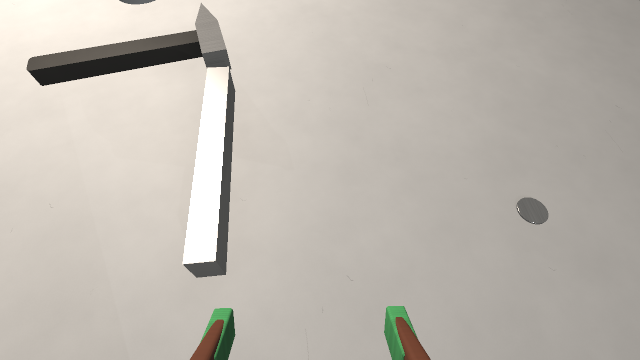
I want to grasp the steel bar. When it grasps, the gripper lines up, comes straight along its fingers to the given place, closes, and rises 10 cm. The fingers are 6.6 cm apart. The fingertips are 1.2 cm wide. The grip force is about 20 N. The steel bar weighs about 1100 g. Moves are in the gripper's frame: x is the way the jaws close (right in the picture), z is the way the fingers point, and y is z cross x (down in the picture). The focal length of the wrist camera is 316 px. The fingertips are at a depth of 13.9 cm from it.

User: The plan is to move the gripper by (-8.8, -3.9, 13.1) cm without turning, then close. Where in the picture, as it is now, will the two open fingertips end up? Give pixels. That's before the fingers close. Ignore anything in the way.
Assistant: (156, 162) and (240, 162)

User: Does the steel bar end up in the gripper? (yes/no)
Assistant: no
